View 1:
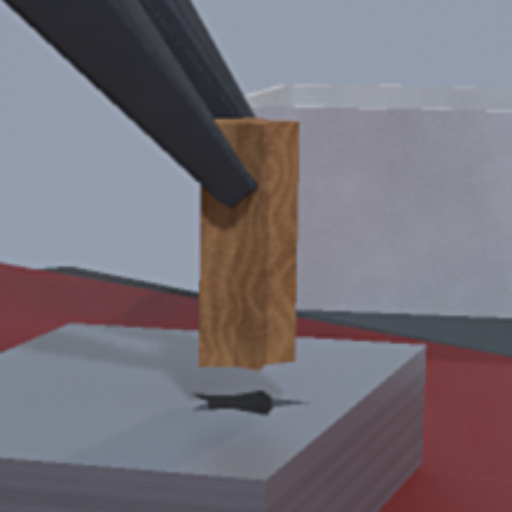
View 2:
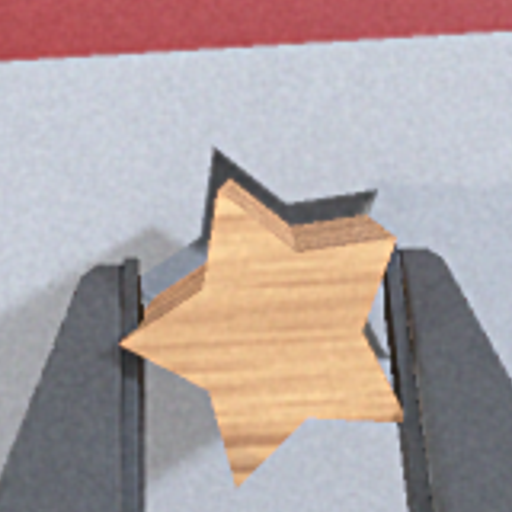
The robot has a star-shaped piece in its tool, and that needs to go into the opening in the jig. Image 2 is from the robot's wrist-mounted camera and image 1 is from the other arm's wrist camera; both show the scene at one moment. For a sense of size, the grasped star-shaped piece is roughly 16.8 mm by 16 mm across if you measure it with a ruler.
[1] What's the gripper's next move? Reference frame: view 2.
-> It's lined up and straight, so guide it straight in.
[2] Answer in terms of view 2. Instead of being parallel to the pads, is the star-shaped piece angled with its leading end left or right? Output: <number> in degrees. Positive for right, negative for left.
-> 0.4
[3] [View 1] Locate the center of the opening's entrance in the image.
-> [244, 402]
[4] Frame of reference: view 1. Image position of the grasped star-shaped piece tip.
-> [241, 361]
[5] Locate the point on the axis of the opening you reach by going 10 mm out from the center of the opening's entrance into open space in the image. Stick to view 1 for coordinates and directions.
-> [245, 343]
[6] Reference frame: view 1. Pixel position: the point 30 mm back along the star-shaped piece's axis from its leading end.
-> [244, 180]
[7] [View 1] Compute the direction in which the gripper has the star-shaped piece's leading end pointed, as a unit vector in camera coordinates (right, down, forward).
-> [-0.01, 0.98, 0.21]
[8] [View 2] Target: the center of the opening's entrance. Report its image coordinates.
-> [266, 280]
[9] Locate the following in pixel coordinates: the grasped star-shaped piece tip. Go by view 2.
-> [274, 290]
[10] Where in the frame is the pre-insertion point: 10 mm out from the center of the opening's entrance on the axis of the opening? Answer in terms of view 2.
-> [267, 288]
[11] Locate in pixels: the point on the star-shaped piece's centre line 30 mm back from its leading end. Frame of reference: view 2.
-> [275, 323]
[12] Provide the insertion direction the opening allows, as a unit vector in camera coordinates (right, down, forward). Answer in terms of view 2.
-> [0.08, 0.06, 0.99]
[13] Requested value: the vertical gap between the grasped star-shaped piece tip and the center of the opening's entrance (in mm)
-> 7.0 mm
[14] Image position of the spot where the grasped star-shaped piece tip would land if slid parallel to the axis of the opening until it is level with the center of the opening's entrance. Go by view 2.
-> [273, 285]
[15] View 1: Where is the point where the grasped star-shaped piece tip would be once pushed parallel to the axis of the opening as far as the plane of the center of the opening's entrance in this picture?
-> [241, 402]
